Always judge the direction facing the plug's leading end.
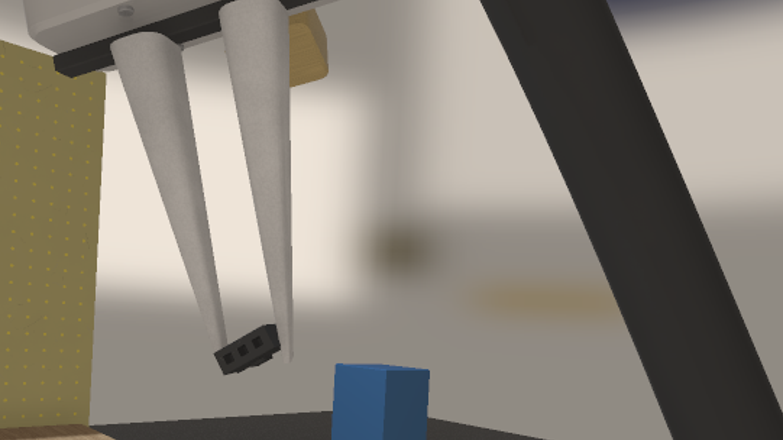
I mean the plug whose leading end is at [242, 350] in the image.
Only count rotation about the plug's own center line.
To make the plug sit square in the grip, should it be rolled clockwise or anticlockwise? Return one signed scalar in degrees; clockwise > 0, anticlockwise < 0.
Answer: +19
